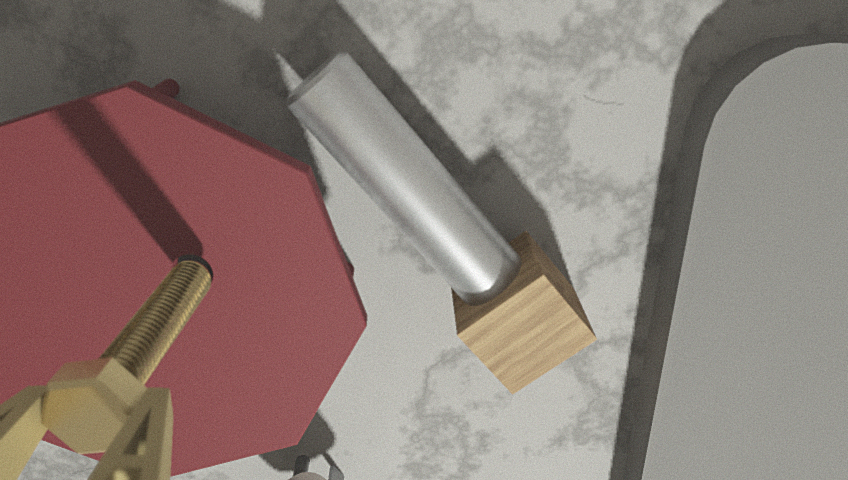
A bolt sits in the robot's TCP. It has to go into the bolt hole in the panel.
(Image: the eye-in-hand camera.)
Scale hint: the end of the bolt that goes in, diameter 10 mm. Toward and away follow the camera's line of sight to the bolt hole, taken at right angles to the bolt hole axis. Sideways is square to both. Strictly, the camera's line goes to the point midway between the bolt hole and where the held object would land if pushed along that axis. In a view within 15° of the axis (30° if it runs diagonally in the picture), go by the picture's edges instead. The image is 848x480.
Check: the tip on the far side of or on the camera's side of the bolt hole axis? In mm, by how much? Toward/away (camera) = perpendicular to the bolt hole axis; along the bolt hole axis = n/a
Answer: camera's side, 2.0 mm
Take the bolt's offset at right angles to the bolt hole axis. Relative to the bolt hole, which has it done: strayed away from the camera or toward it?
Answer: toward
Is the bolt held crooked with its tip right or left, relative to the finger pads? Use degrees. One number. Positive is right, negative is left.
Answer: 4
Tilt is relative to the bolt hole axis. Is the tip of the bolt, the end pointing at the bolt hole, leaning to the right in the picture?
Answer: Yes
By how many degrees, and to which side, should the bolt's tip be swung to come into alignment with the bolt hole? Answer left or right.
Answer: 3 degrees, left
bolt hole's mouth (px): (192, 273)
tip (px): (191, 277)
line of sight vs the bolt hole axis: 31 degrees
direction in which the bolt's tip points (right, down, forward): [0.05, -0.41, 0.91]
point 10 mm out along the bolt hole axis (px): (180, 292)
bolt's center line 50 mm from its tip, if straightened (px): (115, 407)
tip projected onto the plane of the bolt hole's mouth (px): (197, 268)
